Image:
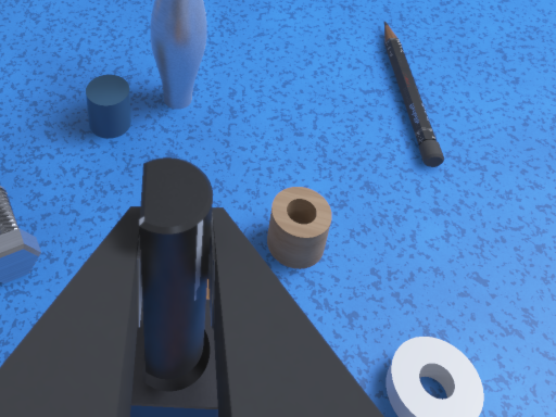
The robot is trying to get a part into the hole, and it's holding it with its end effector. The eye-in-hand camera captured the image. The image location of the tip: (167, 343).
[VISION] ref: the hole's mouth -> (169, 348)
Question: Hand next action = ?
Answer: It's lined up and straight, so slide it straight in.

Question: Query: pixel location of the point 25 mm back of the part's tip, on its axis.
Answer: (167, 296)

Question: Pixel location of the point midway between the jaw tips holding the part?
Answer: (176, 234)

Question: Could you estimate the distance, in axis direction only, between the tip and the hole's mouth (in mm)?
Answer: 3.9

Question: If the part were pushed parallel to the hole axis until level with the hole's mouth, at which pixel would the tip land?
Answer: (167, 349)

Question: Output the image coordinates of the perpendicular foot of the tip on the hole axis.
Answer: (169, 341)
